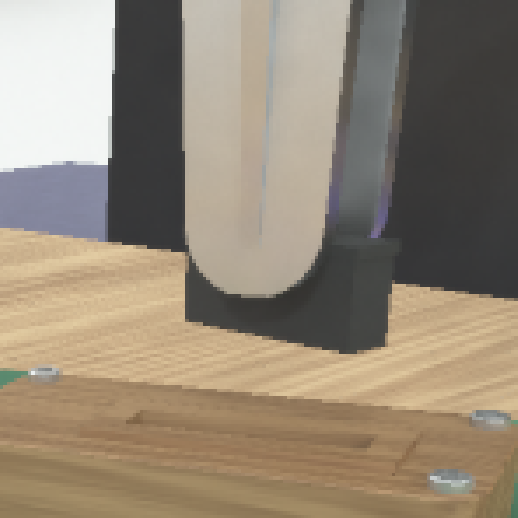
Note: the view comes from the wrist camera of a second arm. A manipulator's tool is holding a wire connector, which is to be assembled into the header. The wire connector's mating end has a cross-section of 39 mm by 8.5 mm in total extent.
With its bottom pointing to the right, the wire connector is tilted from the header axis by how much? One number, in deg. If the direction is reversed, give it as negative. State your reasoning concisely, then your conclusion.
Bottom at (279, 333)
10 mm back along its center line: (283, 274)
If it were straight, that would be at (284, 275)
The difference has a component of 1.7 px to the left
At about 6.16 px/mm, that's 1.7 / 6.16 = 0.3 mm
Its upper end leans asin(0.3 / 10) = 2° that way, so its bottom points to the right
Final answer: 2
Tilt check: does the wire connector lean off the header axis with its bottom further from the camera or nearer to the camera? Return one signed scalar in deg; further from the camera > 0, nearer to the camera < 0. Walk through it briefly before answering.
If it were straight, the wire connector would be seen about 77° from end-on
It's seen about 78° from end-on
Its upper end leans 78 - 77 = 1° further from the camera, so its bottom points nearer to the camera
Final answer: -1
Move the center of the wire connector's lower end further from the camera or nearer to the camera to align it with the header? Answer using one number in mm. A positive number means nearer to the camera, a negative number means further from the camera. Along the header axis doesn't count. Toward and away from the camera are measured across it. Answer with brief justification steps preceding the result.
Bottom at (279, 333), header at (247, 428)
Gap along the axis ≈ 11.1 mm
Pushed straight in, it lands at (273, 396)
Its miss has a component of 33.4 px further from the camera
Scale that way ≈ 1.59 px/mm
Offset = 33.4 / 1.59 = 21.0 mm
Final answer: 21.0
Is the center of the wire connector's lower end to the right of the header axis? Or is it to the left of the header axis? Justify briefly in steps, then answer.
Bottom at (279, 333), header at (247, 428)
Gap along the axis ≈ 11.1 mm
Pushed straight in, it lands at (273, 396)
Its miss has a component of 23.3 px to the right
Scale that way ≈ 6.14 px/mm
Offset = 23.3 / 6.14 = 3.8 mm
Final answer: Right
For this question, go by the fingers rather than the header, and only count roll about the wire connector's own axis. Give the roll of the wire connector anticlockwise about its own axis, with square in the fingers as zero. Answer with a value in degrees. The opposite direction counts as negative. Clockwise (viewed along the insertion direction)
-23
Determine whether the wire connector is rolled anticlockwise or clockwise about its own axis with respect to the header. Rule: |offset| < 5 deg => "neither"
Clockwise
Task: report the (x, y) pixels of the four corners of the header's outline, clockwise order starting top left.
(123, 422), (141, 409), (378, 435), (365, 450)
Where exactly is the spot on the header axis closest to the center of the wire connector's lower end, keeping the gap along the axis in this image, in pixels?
(253, 361)
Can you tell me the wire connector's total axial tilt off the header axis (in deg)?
2
